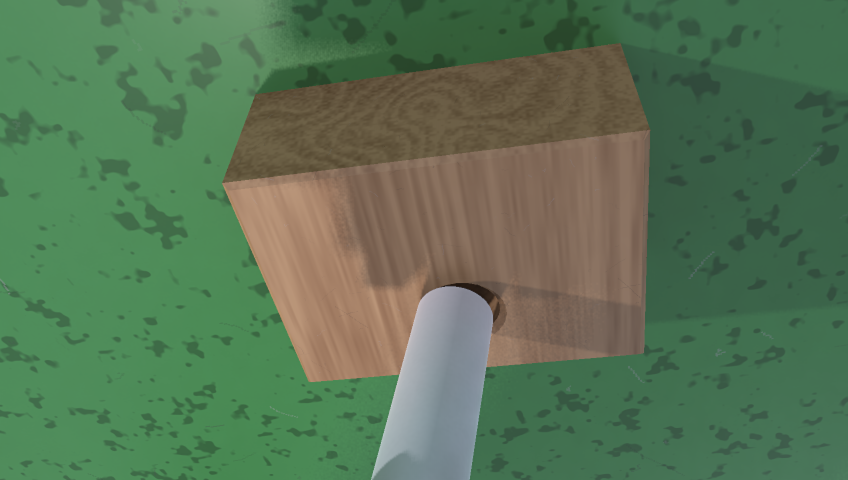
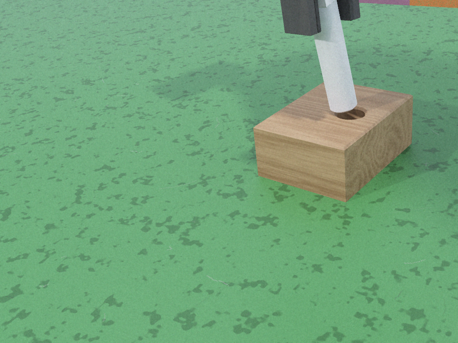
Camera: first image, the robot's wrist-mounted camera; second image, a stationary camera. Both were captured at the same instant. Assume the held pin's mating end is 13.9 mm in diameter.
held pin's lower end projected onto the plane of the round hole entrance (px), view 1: [455, 301]
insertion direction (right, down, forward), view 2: [0.11, 0.87, 0.49]
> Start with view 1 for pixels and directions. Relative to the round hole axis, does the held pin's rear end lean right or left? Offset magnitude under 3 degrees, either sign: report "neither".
left
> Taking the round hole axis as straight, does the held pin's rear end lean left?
yes
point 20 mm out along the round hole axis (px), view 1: [463, 401]
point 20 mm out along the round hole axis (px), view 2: [350, 75]
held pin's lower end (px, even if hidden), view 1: [455, 312]
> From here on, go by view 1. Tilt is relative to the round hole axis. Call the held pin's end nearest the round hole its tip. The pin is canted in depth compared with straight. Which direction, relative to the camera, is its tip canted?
Away from the camera
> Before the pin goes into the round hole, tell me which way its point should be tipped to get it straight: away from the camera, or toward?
Toward
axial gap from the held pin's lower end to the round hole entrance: 2.7 mm
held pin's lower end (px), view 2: [343, 107]
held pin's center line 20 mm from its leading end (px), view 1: [438, 394]
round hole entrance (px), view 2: [350, 112]
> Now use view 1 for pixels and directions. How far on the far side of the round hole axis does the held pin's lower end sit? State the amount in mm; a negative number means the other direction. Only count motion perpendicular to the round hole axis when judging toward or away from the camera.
-3.4
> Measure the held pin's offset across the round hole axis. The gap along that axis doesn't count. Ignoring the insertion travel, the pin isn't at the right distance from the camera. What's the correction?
Move it farther from the camera.
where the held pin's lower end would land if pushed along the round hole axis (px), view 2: [344, 112]
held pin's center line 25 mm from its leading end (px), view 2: [334, 62]
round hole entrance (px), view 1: [462, 314]
